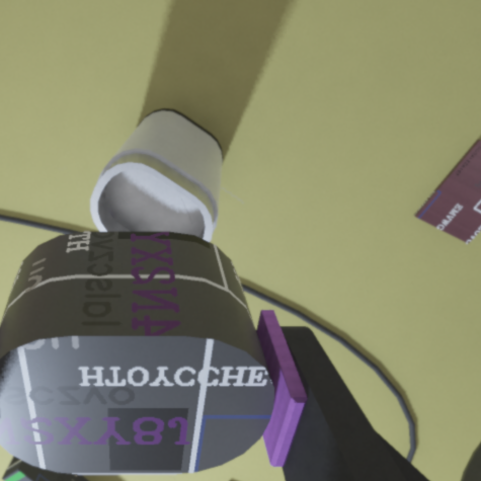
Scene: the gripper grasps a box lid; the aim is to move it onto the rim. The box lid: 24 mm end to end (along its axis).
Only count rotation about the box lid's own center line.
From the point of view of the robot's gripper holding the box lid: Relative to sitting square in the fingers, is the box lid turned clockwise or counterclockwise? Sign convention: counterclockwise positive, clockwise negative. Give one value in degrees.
0
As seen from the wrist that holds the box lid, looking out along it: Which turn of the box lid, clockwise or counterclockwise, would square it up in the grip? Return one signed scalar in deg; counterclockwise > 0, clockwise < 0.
0
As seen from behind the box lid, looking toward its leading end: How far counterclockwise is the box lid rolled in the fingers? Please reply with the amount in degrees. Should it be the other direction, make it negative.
0
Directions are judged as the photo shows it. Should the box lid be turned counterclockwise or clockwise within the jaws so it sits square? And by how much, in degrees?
0°
